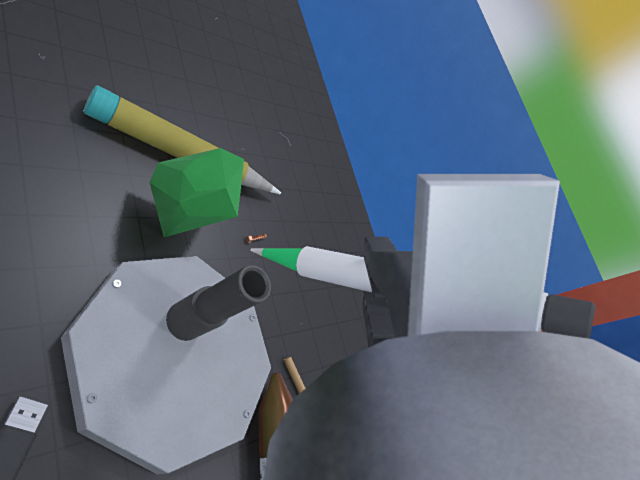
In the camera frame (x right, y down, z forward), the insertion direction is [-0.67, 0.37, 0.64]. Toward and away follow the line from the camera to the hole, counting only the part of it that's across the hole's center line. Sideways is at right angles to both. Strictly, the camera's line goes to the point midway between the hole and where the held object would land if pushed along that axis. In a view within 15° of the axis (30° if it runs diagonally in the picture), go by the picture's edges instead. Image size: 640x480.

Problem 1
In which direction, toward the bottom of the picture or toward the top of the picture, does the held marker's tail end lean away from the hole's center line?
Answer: down

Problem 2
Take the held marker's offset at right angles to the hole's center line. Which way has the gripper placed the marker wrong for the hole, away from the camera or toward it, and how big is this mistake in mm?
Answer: Toward the camera, 2 mm.

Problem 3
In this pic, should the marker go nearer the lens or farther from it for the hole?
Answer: Farther

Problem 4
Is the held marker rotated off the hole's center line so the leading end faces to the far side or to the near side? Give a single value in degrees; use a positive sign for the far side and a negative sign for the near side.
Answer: -2

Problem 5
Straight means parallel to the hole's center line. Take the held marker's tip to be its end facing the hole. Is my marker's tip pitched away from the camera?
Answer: No.
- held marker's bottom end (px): (251, 249)
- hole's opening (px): (255, 283)
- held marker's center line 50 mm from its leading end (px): (350, 271)
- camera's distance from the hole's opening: 21.5 cm
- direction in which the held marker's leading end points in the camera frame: [-0.85, -0.15, 0.51]
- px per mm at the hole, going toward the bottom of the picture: 2.2
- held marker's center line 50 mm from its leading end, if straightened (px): (328, 202)
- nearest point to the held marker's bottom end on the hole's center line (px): (270, 275)
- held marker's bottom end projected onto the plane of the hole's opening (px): (237, 258)
